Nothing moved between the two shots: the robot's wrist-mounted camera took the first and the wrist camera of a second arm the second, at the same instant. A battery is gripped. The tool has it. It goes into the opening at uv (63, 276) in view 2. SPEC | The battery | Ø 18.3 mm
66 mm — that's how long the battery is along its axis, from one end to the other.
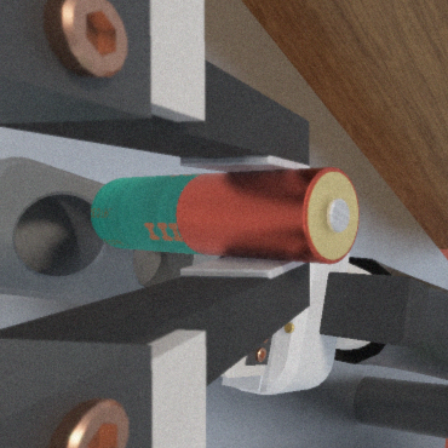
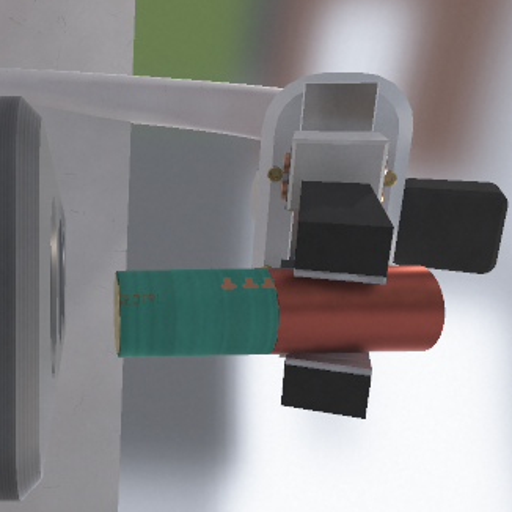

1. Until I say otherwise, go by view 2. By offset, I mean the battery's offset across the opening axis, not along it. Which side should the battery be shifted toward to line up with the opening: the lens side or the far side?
the far side

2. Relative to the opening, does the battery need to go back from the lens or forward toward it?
Back from the lens, 7 mm.

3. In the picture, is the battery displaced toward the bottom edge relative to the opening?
Yes
